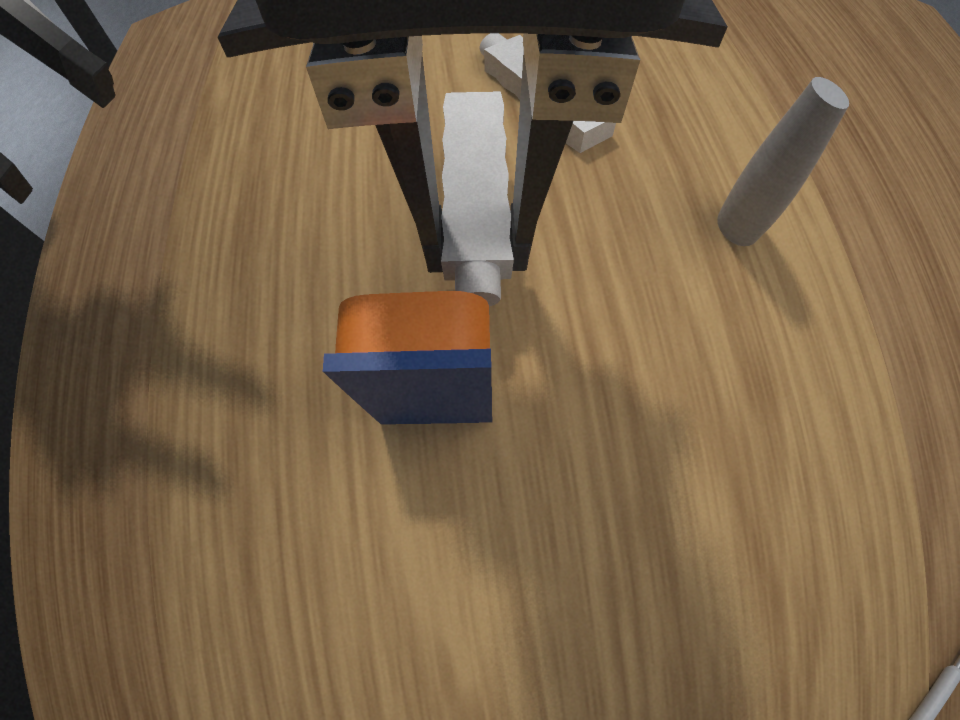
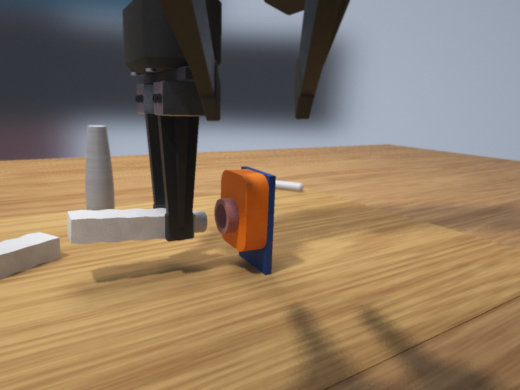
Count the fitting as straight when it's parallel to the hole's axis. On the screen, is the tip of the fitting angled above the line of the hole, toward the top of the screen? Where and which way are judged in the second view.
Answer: No

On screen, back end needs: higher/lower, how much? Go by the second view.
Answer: Lower, 3.5°

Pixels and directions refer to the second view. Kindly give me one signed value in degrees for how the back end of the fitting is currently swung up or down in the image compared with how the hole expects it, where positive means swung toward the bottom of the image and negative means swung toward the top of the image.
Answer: -3.5°

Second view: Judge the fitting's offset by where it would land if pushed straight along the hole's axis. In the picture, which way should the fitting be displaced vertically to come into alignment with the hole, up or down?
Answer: Up

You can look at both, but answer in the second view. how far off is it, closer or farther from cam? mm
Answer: farther, 15.2 mm

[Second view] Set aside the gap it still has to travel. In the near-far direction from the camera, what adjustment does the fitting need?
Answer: Move it nearer the camera.

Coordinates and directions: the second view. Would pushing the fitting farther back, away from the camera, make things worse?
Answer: Yes
